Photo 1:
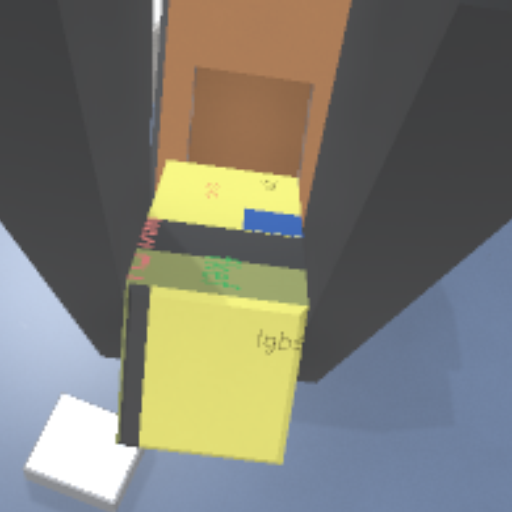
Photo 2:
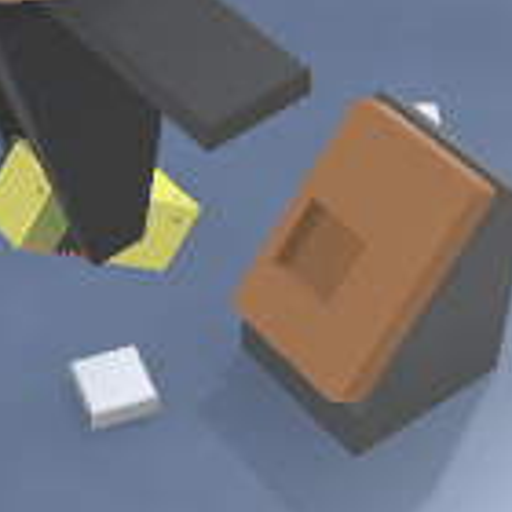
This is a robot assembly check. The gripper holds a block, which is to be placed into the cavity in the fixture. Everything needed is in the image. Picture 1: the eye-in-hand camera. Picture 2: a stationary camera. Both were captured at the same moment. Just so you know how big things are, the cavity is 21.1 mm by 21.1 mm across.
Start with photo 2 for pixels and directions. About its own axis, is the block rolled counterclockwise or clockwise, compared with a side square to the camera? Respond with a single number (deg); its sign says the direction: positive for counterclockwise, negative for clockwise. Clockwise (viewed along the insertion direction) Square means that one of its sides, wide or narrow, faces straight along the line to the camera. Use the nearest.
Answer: -26
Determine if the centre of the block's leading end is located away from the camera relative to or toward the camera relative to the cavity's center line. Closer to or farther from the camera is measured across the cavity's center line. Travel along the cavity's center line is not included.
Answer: away
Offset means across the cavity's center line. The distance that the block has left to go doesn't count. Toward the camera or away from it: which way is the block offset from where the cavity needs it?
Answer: Away
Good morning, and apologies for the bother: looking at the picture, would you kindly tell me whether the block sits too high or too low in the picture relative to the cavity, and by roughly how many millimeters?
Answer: Too high, by 1 mm
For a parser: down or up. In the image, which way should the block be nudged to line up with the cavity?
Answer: down
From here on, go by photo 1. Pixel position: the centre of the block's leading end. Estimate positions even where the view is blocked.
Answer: x=225, y=232
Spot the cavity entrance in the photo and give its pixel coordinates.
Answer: x=247, y=137
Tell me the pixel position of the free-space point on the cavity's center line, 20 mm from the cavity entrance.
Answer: x=245, y=164
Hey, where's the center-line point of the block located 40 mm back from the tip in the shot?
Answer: x=211, y=351
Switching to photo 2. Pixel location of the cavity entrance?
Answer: x=318, y=253
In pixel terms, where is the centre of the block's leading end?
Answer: x=162, y=219
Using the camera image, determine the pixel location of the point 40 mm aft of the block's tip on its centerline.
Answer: x=37, y=196
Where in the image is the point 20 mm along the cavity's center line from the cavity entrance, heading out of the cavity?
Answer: x=272, y=245
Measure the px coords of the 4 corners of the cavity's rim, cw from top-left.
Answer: x=312, y=197, x=366, y=243, x=323, y=311, x=271, y=263
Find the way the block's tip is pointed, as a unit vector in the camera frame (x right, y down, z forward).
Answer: [0.60, 0.17, 0.78]
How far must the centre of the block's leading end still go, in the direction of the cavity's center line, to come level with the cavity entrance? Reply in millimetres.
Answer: 61 mm
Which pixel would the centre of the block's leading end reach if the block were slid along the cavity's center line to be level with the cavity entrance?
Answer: x=314, y=247
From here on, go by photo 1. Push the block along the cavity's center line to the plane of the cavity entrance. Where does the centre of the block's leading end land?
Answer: x=237, y=132
